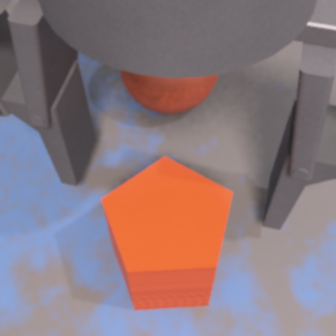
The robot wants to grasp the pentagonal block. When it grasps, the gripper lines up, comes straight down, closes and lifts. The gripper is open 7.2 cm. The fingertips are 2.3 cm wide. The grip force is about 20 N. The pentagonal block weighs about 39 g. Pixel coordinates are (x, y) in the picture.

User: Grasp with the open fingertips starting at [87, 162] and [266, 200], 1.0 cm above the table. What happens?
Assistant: A finger catches its edge, and pushes it aside.
